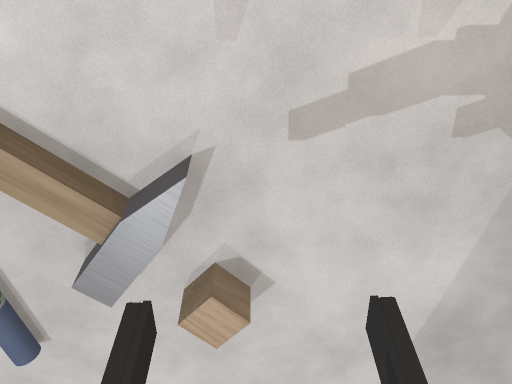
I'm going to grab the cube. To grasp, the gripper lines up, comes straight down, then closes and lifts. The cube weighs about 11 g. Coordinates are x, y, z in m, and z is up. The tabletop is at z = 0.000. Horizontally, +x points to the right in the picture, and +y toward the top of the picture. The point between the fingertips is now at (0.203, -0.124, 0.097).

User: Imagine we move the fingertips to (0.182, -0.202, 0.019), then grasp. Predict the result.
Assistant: It's held firmly, and lifts cleanly.

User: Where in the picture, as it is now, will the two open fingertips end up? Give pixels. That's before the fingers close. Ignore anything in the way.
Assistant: (157, 314) and (277, 311)

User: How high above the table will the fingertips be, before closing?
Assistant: 0.019 m

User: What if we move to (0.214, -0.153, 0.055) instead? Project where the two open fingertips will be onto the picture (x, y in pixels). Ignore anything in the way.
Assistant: (207, 290) and (362, 287)

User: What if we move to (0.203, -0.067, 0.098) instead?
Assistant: (126, 142) and (398, 136)
